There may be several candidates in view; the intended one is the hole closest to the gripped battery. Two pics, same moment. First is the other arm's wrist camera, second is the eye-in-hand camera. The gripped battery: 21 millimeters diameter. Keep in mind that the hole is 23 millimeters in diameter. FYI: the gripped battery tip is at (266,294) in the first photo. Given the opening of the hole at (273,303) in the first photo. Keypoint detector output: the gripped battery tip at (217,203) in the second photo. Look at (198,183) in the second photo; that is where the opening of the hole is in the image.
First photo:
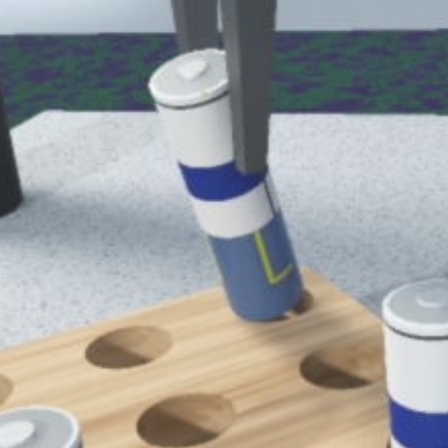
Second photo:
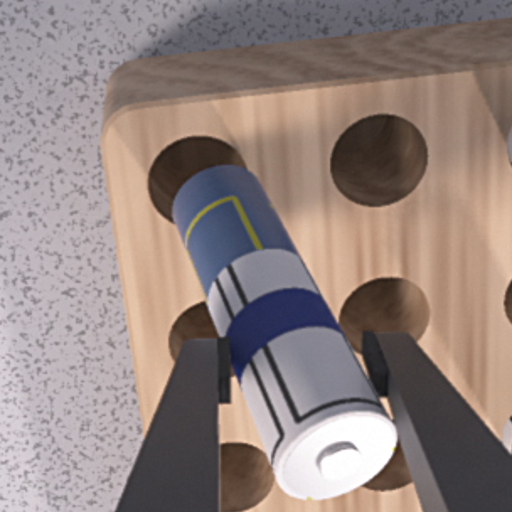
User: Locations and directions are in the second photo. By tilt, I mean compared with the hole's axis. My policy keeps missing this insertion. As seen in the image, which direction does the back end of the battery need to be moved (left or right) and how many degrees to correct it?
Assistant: Left, 9.2 degrees
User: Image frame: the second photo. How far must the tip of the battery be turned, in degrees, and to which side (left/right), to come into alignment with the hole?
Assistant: 9.2 degrees, right
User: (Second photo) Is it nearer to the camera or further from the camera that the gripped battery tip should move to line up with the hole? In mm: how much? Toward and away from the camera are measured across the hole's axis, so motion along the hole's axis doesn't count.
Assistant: nearer, 3.5 mm
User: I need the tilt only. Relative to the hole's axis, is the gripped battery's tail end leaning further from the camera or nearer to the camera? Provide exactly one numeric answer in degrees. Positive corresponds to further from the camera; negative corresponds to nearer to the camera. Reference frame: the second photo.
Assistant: +14.9
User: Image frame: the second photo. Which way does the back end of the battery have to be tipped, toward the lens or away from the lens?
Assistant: Toward the lens
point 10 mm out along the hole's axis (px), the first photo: (269,270)
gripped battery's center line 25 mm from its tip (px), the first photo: (243,223)
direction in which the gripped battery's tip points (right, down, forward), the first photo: [0.19, 0.76, 0.63]
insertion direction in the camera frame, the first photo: [0.07, 0.91, 0.40]
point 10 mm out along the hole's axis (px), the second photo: (201,201)
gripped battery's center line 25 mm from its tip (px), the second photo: (252,276)
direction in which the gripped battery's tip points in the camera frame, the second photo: [-0.30, -0.53, 0.79]
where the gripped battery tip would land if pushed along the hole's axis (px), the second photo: (216,194)
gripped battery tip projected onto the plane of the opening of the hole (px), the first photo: (268,311)
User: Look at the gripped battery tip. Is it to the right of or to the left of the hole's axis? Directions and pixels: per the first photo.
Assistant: left
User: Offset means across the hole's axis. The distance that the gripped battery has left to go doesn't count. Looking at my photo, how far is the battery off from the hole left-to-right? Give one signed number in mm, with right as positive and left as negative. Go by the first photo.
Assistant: -1.6 mm
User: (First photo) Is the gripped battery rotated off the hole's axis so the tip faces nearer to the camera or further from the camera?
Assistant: further
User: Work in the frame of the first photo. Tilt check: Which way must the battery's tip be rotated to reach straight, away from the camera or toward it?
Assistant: The tip must be rotated 15.0° toward the camera.
